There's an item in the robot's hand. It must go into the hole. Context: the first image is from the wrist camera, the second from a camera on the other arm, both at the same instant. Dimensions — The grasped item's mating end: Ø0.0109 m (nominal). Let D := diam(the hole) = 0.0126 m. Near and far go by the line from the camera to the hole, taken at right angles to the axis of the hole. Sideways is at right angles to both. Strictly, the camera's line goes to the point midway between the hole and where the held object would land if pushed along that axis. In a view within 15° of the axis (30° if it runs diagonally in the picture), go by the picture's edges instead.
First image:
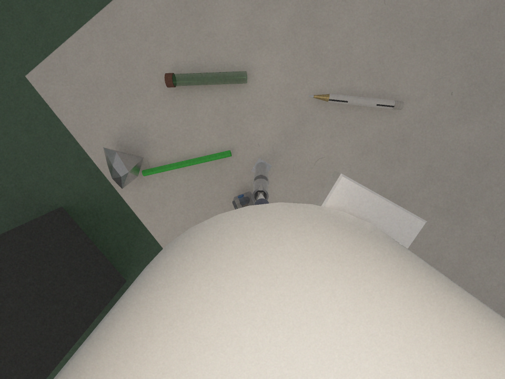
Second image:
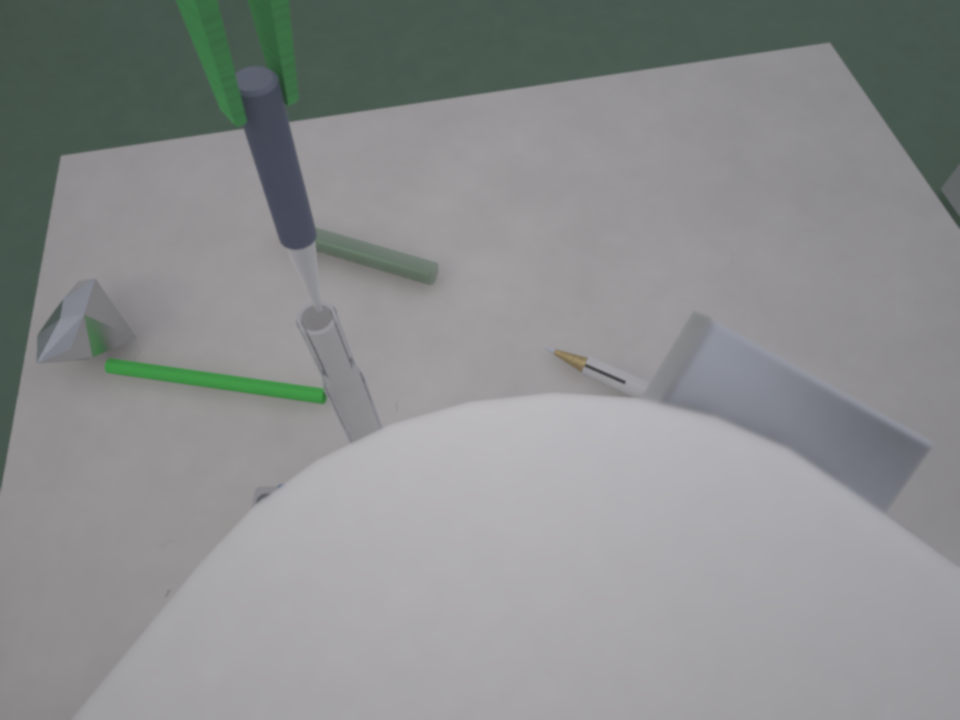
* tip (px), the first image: x=260, y=194
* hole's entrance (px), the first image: x=260, y=196
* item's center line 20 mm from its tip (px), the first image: x=261, y=199
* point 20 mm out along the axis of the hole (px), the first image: x=260, y=202
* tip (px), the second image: x=319, y=309
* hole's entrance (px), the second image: x=316, y=317
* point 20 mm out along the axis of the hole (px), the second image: x=303, y=287
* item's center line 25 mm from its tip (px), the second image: x=307, y=268
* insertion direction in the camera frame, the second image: [0.03, 0.50, 0.86]
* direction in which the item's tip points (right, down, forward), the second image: [-0.02, 0.54, 0.84]
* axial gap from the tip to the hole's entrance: 2.2 mm
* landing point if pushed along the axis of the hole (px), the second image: x=320, y=312
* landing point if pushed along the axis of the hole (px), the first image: x=260, y=193

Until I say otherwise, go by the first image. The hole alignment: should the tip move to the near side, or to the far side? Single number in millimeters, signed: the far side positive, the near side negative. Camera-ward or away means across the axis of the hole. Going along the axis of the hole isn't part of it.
2.5

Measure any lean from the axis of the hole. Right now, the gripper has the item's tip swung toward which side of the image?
Left

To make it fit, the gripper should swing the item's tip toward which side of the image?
Right

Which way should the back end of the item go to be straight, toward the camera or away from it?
Away from the camera, by 4°.
